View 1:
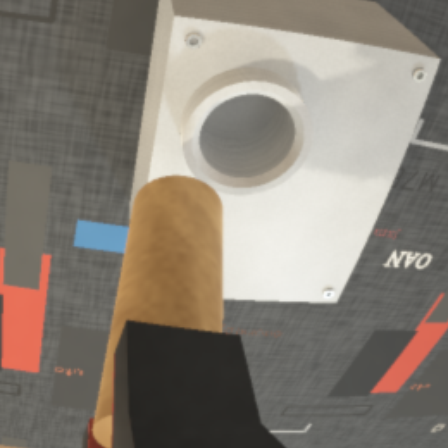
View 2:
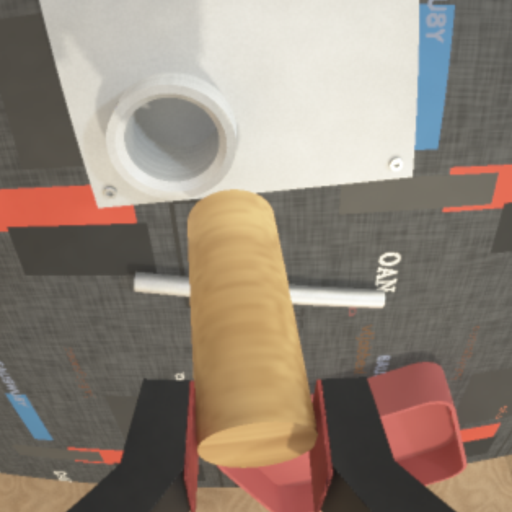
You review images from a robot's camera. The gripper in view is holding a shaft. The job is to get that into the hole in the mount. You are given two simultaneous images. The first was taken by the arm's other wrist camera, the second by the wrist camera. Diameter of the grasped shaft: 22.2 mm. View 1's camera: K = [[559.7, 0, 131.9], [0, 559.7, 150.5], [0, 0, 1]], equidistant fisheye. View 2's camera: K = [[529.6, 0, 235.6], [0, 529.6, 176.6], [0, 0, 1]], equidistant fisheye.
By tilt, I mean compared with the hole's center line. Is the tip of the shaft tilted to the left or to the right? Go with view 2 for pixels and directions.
The tip is tilted to the left.
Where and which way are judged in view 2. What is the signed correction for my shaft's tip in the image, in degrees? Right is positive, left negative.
6°
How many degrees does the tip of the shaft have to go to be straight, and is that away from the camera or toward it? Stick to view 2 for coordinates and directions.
5°, away from the camera
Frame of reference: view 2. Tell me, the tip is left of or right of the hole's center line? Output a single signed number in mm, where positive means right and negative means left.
17.5
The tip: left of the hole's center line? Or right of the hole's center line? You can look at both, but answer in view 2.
Right
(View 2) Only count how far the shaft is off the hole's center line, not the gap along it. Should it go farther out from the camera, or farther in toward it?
Farther in toward the camera, 13.4 mm.
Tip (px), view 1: [178, 210]
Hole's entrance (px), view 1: [249, 141]
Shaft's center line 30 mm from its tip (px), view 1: [169, 307]
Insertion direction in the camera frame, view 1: [0.00, -0.54, 0.84]
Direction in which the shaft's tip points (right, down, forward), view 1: [0.12, -0.59, 0.80]
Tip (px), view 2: [231, 222]
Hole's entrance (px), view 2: [170, 145]
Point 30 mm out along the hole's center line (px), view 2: [155, 214]
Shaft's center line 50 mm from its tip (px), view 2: [252, 399]
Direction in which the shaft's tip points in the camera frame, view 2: [-0.09, -0.62, 0.78]
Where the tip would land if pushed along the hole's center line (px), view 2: [231, 193]
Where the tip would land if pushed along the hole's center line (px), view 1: [174, 179]
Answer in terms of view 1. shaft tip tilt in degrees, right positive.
8
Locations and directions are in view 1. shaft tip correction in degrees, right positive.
-8
